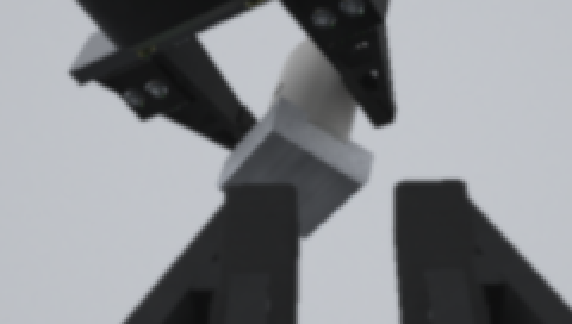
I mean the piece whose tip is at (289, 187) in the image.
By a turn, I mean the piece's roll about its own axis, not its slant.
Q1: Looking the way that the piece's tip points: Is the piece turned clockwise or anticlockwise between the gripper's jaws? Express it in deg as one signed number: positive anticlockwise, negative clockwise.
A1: -25
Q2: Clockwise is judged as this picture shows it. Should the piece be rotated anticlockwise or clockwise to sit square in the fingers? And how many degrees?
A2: clockwise, 25°
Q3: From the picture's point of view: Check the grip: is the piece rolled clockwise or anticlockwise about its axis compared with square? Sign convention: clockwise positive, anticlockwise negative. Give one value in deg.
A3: -25
